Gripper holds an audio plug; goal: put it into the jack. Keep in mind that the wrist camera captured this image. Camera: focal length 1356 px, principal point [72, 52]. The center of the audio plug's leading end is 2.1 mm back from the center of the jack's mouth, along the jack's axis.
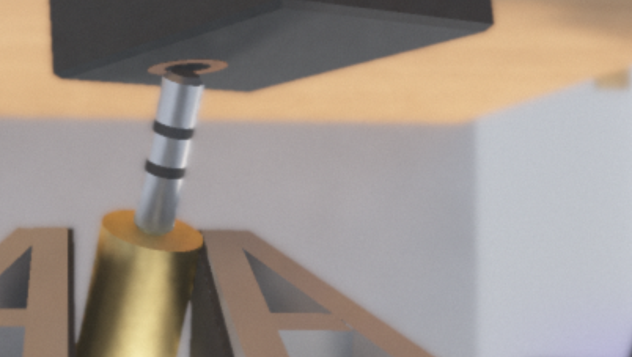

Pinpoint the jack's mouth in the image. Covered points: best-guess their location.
[187, 67]

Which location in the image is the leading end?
[185, 73]

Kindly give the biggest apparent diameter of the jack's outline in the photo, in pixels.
48

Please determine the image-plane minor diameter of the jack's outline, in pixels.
9

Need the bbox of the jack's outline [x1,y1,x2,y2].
[163, 62, 211, 71]

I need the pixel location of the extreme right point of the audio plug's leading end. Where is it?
[199, 76]

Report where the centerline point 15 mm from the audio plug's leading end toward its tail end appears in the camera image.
[149, 240]

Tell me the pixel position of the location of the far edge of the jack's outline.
[187, 71]

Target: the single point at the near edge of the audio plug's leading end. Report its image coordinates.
[183, 76]

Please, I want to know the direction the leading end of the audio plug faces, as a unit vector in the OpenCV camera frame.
[0.18, -0.95, -0.25]

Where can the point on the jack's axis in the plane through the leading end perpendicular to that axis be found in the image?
[189, 90]

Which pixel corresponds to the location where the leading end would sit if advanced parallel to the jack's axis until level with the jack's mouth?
[183, 48]

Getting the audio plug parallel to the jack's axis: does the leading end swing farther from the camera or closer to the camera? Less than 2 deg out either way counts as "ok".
farther

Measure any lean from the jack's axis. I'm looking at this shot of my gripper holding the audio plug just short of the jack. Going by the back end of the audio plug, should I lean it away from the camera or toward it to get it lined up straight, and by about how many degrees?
Toward the camera, 25°

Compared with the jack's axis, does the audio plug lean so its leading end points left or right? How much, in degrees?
15 deg right

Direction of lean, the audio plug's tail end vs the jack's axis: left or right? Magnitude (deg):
15 deg left

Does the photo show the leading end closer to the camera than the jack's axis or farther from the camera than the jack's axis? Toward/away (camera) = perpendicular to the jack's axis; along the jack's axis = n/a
closer

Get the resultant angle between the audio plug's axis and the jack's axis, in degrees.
29
